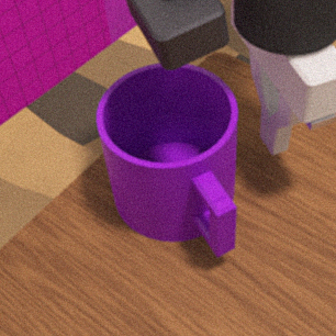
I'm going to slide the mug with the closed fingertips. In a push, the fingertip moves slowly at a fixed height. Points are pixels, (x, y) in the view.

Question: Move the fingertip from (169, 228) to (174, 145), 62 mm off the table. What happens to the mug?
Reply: It slides along with almost no turn.
